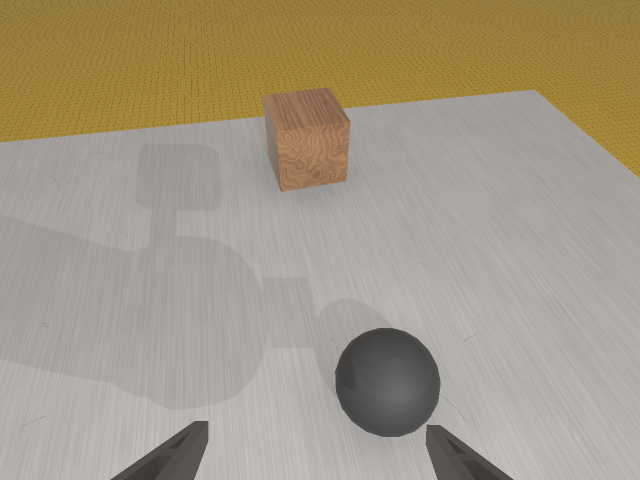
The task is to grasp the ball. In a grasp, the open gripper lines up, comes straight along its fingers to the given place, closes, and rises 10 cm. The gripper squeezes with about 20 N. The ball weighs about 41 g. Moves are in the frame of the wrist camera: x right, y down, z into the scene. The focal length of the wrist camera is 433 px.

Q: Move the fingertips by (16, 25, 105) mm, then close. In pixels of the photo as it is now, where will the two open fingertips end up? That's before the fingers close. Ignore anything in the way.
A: (289, 391) and (407, 393)

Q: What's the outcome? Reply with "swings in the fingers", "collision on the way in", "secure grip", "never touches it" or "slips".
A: collision on the way in

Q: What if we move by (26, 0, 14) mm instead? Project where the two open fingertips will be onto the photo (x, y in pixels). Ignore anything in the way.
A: (301, 411) and (496, 414)

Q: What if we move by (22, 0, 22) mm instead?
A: (290, 402) and (475, 405)

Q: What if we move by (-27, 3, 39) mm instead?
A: (162, 392) and (328, 395)

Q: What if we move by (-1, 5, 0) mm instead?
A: (204, 447) and (422, 450)
